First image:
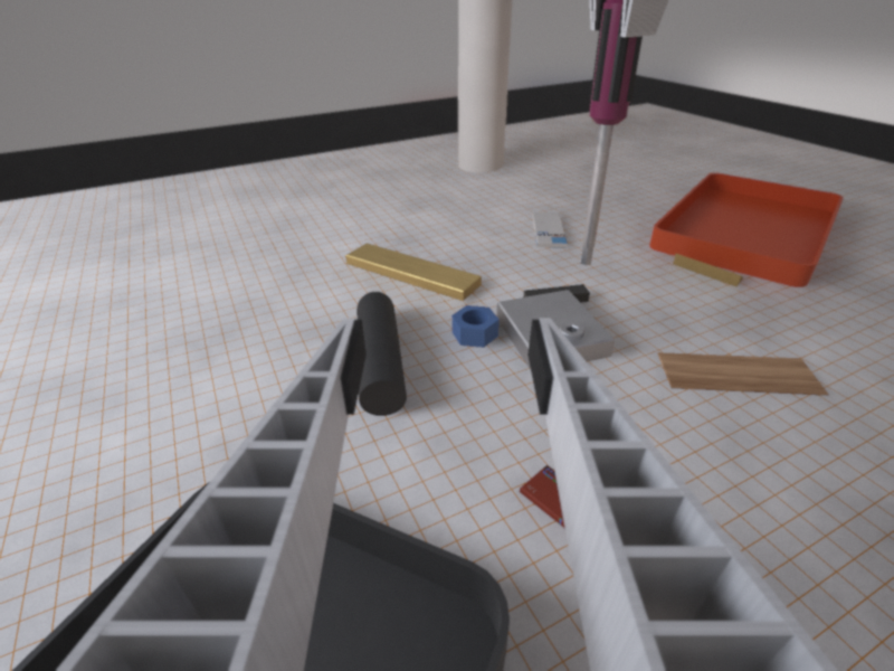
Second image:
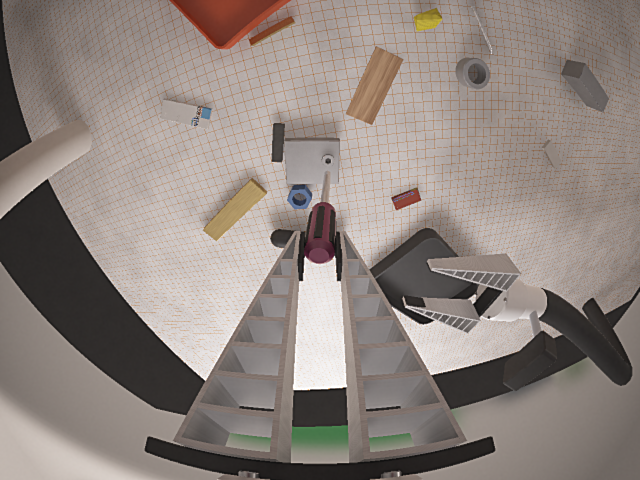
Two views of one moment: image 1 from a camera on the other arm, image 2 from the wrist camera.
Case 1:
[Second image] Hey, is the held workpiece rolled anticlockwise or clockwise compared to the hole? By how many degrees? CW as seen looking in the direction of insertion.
Hard to tell from this view: somewhere between 26° clockwise and 7° anticlockwise. A closer look or another angle would help.
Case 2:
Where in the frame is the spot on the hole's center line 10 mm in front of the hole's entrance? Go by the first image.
(574, 314)
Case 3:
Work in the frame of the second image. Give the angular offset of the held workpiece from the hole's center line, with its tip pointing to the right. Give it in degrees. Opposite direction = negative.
3
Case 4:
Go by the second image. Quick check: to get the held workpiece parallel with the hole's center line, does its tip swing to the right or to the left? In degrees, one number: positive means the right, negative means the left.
-3
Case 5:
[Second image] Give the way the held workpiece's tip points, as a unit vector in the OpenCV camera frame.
[0.06, -0.58, 0.81]
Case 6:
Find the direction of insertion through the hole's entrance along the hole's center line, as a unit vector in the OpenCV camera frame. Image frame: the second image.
[0.02, -0.60, 0.80]
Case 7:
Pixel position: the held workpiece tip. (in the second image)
(327, 173)
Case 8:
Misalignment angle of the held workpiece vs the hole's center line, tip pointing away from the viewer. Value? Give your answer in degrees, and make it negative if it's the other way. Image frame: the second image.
1
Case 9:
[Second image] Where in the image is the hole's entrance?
(328, 161)
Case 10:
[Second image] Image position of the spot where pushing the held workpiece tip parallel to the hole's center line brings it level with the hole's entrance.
(327, 158)
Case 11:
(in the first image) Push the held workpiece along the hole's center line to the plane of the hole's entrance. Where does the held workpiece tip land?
(575, 326)
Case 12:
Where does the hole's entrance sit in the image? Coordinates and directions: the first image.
(572, 328)
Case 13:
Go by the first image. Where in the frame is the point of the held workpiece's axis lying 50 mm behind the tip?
(600, 169)
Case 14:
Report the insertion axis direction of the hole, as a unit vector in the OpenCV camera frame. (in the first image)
[0.02, 0.81, 0.58]
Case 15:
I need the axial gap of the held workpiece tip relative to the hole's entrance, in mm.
41.8 mm
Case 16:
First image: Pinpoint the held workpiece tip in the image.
(585, 263)
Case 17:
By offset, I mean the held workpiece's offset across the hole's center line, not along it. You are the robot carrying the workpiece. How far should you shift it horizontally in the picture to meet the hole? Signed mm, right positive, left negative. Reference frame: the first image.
-1.9 mm
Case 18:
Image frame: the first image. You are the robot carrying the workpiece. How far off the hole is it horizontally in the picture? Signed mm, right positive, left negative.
+1.9 mm
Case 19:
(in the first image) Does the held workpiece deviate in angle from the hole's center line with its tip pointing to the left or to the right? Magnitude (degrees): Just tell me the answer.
0°
